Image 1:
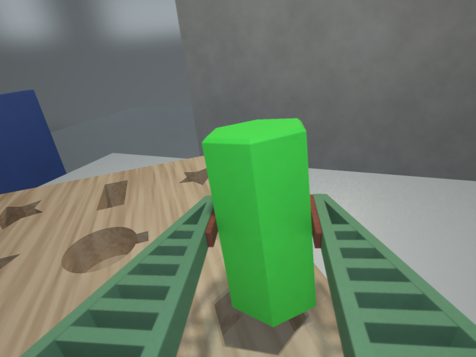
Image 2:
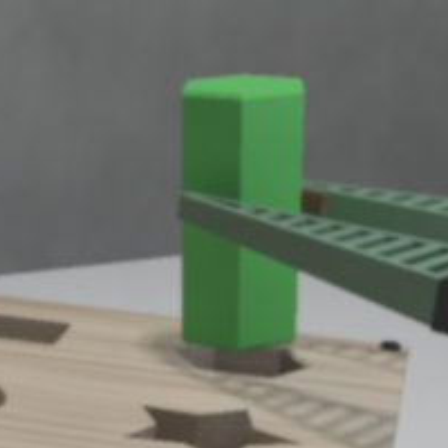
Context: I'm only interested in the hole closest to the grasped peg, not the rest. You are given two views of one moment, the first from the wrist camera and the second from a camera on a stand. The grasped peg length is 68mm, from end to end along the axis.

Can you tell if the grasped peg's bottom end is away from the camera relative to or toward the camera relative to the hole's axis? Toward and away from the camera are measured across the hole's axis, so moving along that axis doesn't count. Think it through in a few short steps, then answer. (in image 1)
Image 1: tip at (273, 291), hole at (258, 308)
Image 2: tip at (239, 334), hole at (242, 357)
Let g be the gap along the axis, d the offset away from image 1's camera, and s the offset to the right in image 1
s ≈ 6.8 mm
In image 1 it looks 6.0 mm out along the axis: 0.63 g + 0.77 d - 0.03 s = 6.0
In image 2 it looks 6.1 mm out along the axis: 0.96 g + 0.11 d + 0.25 s = 6.1
Solving: g = 4.0 mm, d = 4.8 mm
Answer: Away
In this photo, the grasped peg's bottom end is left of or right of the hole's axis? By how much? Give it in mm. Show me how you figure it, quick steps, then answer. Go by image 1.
Tip at (273, 291), hole at (258, 308)
Gap along the axis ≈ 4.1 mm
Pushed straight in, it lands at (274, 298)
Its miss has a component of 16.6 px right
Scale that way ≈ 2.45 px/mm
Offset = 16.6 / 2.45 = 6.8 mm
Answer: Right, 6.8 mm
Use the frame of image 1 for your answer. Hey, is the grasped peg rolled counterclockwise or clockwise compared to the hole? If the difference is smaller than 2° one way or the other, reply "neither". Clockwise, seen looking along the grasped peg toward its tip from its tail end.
Clockwise
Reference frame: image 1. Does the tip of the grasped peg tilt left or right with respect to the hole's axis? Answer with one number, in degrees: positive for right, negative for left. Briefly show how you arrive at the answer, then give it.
Tip at (273, 291)
50 mm back along its center line: (260, 177)
If it were straight, that would be at (268, 182)
The difference has a component of 7.4 px left
At about 2.94 px/mm, that's 7.4 / 2.94 = 2.5 mm
Its tail end leans asin(2.5 / 50) = 3° that way, so its tip points right
Answer: +3
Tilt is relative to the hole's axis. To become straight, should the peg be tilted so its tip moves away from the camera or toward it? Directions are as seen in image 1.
It should be tilted so its tip moves away from the camera.
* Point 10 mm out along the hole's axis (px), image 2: (246, 321)
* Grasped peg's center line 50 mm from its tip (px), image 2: (242, 152)
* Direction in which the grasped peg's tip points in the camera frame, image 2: [0.04, 0.90, 0.43]
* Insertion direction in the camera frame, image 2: [-0.07, 0.90, 0.44]
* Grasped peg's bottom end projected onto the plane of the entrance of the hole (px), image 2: (237, 348)
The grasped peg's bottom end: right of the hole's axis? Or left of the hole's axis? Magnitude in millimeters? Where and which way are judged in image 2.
Left, 1.5 mm
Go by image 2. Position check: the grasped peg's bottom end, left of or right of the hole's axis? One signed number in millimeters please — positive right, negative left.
-1.5
